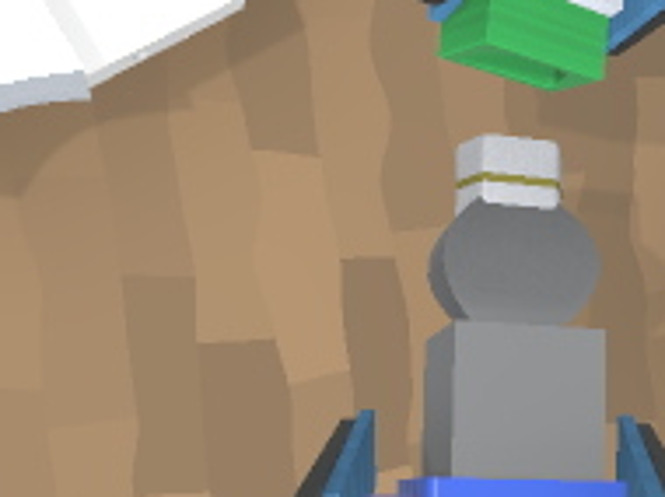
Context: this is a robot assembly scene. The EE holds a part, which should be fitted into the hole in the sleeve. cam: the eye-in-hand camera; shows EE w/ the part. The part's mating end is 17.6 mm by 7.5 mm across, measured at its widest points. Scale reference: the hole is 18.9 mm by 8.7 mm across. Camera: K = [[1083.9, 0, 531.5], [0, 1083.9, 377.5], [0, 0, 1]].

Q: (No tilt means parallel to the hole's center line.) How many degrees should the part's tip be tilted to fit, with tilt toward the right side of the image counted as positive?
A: 4°
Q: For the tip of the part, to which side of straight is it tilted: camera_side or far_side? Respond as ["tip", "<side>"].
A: ["tip", "far_side"]
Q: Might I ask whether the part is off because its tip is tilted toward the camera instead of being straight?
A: No
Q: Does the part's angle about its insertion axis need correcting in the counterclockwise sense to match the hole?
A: No.
